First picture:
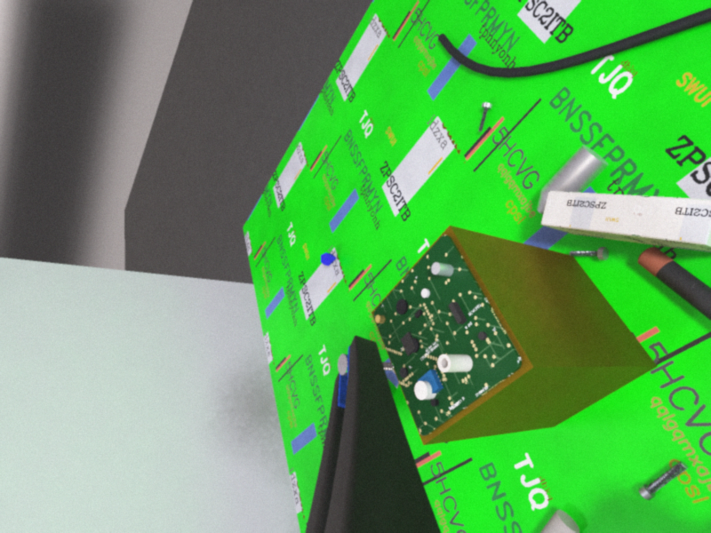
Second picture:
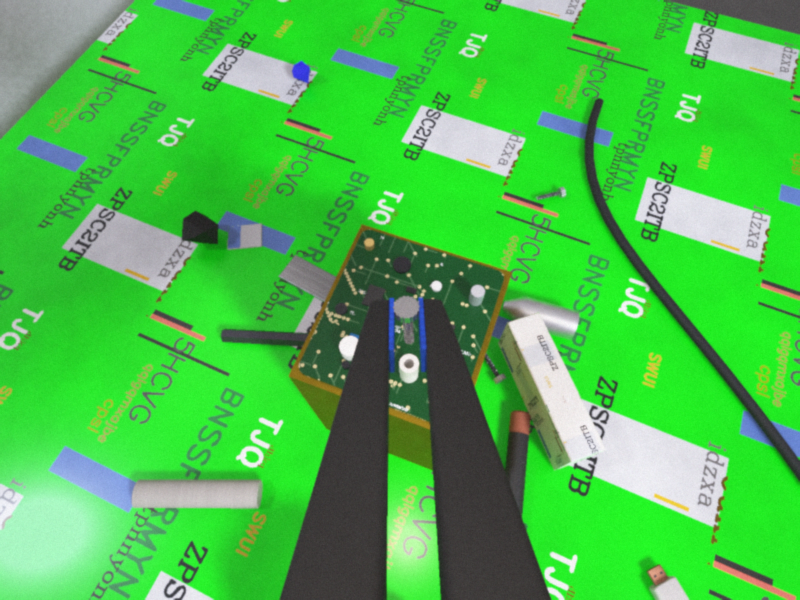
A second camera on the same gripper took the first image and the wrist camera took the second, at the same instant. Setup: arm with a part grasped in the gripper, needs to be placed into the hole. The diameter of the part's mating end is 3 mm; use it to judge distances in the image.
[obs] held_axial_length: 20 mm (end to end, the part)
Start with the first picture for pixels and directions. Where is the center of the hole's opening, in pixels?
(444, 363)
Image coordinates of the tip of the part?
(391, 366)
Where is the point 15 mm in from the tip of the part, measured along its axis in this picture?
(354, 364)
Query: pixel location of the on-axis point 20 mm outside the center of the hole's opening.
(406, 363)
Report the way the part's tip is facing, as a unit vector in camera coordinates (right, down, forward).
[0.87, 0.14, 0.47]
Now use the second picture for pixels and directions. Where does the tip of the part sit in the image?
(409, 340)
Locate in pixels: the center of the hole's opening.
(409, 363)
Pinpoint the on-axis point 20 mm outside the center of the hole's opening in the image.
(409, 344)
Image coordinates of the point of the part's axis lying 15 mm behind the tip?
(407, 315)
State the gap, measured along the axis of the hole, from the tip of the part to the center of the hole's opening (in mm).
28.6 mm
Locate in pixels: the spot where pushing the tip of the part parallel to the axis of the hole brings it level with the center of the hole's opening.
(409, 368)
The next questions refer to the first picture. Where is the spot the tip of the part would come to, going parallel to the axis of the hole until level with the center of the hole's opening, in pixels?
(446, 366)
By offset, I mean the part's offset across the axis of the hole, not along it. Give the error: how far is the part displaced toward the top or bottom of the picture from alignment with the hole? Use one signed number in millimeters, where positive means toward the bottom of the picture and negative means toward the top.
+1.2 mm
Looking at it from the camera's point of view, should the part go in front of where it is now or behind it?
behind
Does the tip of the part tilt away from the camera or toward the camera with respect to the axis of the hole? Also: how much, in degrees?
Toward, 7°
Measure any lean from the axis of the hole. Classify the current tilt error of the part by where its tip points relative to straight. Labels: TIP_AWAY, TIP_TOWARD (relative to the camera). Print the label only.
TIP_TOWARD
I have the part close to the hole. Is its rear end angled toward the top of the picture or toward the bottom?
Top
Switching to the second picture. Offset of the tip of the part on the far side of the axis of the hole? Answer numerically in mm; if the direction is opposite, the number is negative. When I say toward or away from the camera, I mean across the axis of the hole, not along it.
-1.9
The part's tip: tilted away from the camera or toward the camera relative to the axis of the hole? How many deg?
Toward, 7°
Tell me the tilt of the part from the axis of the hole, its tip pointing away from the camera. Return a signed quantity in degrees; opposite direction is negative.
-7
